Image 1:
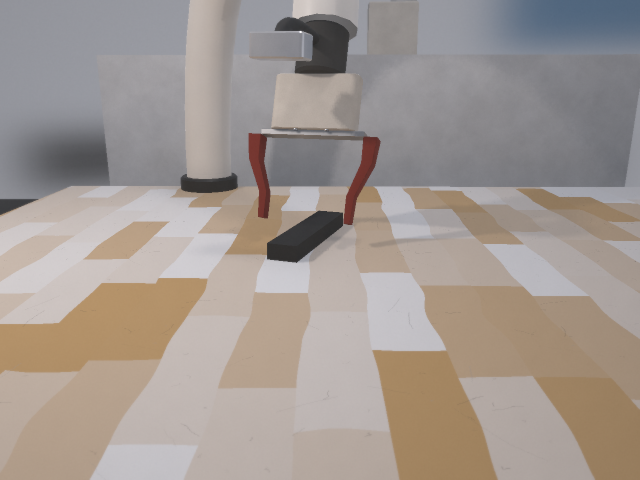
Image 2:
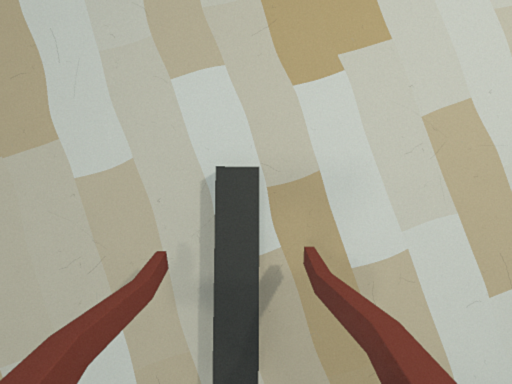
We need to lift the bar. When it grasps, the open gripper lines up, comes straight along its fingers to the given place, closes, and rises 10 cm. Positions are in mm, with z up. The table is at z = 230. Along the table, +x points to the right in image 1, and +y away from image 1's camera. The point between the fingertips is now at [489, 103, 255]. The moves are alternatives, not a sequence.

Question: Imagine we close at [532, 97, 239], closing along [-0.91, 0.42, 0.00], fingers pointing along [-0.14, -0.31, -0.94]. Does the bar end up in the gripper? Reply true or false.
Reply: false

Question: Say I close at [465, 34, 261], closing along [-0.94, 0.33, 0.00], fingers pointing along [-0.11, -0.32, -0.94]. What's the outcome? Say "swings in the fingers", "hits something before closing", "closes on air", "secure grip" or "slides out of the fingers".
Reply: closes on air

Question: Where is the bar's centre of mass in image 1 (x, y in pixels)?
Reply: [308, 233]

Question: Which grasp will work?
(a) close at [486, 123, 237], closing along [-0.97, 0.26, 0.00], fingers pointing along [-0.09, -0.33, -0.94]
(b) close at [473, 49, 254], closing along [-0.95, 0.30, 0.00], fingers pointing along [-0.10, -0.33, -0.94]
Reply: (a)

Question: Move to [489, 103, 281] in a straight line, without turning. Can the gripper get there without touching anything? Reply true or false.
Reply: true

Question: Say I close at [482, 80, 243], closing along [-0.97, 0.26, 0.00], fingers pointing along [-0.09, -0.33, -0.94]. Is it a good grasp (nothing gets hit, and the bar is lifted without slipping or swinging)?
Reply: Yes.

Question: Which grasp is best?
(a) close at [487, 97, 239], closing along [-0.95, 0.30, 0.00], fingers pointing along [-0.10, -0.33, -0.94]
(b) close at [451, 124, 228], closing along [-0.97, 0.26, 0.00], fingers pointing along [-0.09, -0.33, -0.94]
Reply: (a)

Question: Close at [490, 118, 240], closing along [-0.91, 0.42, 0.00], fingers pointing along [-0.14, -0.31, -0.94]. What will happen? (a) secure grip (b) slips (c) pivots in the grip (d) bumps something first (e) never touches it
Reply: a

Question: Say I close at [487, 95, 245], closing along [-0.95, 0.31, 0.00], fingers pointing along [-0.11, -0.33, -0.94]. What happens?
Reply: It's held firmly, and lifts cleanly.
